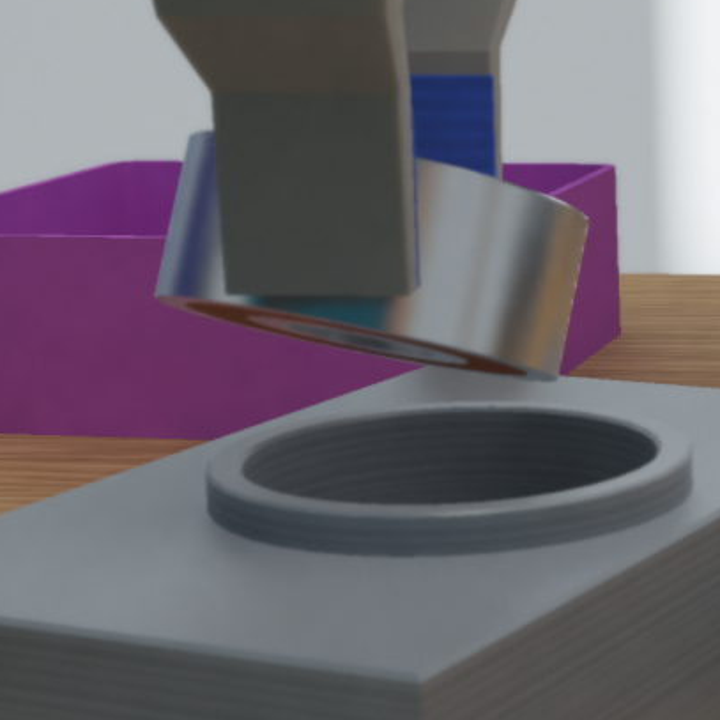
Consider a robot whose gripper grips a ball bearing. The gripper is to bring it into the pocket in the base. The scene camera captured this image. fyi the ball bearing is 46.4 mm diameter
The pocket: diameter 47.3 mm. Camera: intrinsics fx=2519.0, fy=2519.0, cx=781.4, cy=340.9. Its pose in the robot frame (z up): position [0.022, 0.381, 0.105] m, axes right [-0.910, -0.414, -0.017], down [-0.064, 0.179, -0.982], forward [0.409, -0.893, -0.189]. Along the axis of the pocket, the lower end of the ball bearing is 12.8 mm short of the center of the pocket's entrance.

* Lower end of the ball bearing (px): (358, 340)
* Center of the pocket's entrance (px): (451, 451)
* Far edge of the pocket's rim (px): (446, 408)
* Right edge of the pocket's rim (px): (656, 441)
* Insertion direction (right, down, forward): [0.02, 0.98, 0.19]
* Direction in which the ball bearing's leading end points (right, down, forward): [-0.19, 0.98, -0.10]
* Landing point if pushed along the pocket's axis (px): (363, 449)
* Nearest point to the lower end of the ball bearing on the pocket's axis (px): (446, 342)
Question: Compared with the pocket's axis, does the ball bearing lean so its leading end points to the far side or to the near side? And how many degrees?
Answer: 15° to the near side
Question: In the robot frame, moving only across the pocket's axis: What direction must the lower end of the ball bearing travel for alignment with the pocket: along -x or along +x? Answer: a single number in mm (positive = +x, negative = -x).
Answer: -10
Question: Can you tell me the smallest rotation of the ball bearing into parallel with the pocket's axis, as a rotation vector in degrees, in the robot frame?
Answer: [-20, 4, 0]
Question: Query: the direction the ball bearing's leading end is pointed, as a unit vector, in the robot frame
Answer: [0.07, 0.34, -0.94]
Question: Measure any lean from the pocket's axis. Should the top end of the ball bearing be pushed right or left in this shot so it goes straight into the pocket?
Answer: Left.
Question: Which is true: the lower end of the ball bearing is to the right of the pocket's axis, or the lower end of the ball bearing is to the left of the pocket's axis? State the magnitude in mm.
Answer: 10 mm left
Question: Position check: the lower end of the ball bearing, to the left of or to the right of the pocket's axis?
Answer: Left
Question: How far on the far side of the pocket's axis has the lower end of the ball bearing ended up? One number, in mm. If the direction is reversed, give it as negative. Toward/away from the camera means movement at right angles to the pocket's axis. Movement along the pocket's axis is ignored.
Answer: 4
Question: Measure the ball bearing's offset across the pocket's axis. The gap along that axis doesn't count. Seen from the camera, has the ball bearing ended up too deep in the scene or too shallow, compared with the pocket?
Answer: Too deep
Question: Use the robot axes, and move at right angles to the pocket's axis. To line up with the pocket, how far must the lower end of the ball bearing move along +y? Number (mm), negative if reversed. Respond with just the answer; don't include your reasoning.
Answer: -3
